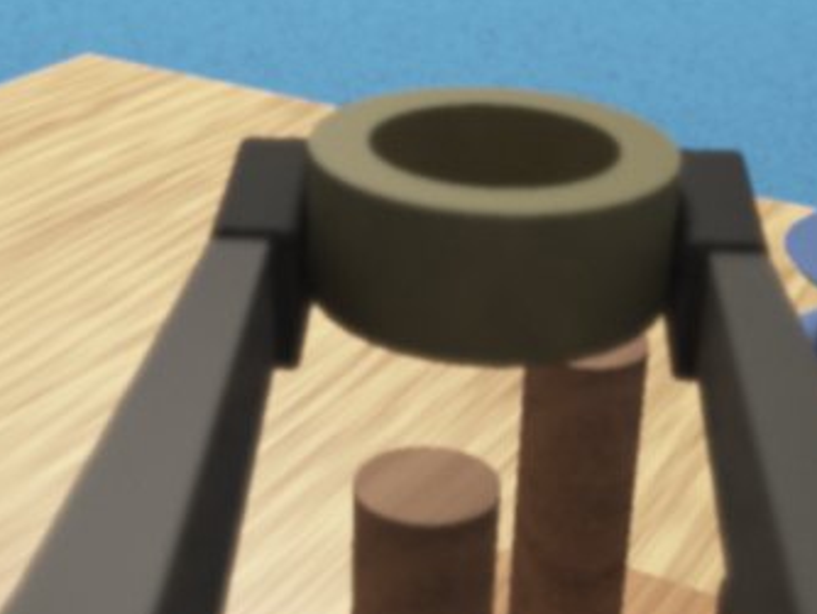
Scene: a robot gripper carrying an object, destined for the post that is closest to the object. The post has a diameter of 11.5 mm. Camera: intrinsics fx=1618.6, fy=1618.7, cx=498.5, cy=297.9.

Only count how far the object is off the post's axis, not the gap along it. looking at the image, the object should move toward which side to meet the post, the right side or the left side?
the left side

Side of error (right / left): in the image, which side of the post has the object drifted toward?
Right

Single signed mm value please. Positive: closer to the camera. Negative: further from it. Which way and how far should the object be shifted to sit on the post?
-1.3

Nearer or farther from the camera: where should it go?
farther
